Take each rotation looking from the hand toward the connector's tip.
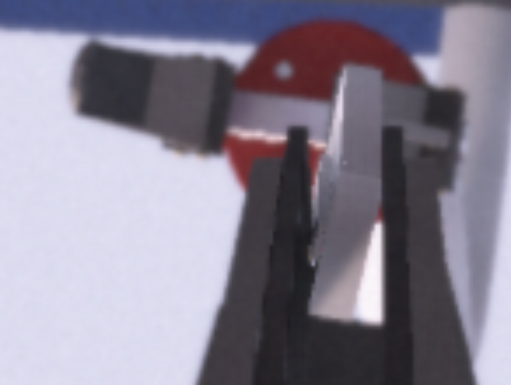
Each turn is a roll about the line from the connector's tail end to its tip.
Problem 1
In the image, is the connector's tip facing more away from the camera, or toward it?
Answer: Away
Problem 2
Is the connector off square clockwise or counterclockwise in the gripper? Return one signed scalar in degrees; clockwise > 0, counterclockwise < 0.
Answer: 11
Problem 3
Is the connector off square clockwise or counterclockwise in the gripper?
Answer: Clockwise
